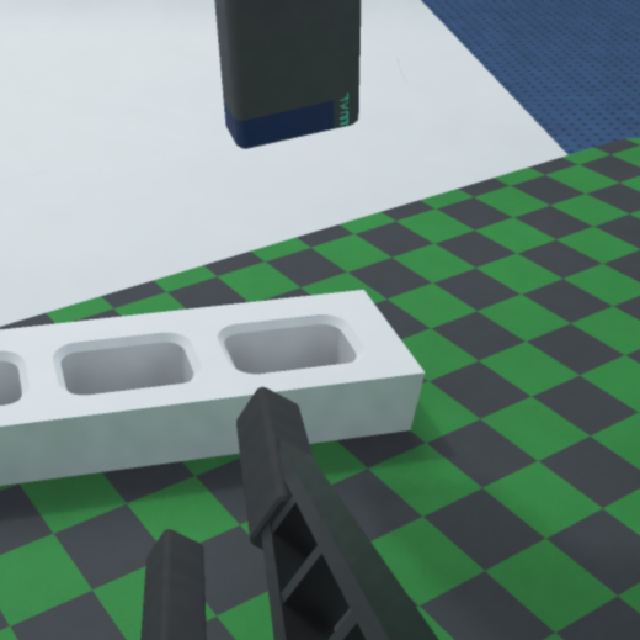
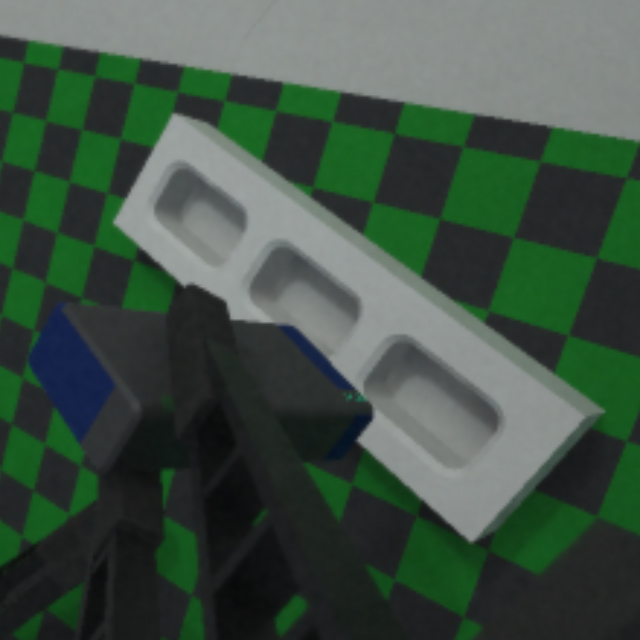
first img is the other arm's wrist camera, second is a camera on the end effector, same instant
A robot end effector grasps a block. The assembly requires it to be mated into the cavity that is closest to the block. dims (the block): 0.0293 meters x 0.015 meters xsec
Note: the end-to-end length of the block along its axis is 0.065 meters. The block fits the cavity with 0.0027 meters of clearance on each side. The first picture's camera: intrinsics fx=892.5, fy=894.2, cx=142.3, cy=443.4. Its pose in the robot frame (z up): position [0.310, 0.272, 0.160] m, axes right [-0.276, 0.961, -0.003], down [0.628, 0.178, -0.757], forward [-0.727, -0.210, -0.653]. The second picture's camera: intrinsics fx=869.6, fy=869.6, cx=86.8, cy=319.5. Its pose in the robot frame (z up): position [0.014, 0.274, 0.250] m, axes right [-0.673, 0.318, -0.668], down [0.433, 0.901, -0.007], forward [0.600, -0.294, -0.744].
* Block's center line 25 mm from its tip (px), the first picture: [287, 15]
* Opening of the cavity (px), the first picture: [290, 342]
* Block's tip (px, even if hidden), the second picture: [314, 390]
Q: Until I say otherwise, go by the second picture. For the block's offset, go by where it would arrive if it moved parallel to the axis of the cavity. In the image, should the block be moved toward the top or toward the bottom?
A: Bottom
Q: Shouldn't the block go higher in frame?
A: No
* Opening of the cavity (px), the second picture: [424, 404]
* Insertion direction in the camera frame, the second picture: [0.67, 0.01, 0.74]
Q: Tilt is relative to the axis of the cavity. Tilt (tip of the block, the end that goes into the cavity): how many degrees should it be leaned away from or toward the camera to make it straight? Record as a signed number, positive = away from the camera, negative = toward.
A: 8°
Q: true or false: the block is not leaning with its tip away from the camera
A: true
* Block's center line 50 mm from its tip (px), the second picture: [143, 386]
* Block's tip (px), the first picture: [291, 125]
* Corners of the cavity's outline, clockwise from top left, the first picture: [220, 329], [336, 316], [363, 356], [240, 371]
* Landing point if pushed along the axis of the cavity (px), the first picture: [268, 335]
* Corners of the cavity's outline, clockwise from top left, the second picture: [396, 333], [505, 418], [454, 478], [352, 391]
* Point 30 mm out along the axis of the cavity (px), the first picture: [303, 244]
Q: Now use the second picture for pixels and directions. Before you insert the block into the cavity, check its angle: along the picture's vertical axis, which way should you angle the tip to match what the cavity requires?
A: Up
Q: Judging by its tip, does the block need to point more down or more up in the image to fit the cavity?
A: up
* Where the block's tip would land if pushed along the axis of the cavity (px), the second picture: [420, 378]
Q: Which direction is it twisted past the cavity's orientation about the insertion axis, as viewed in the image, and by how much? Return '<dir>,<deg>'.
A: clockwise,2
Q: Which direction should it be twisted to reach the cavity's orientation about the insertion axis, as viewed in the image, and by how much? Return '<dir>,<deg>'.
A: counterclockwise,2
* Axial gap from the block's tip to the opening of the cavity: 59.4 mm
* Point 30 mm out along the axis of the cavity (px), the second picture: [376, 412]
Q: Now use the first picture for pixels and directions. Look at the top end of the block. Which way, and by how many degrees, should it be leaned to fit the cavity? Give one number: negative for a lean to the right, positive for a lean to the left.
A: -8°
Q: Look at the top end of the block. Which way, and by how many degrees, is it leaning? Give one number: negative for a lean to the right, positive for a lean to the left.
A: +8°
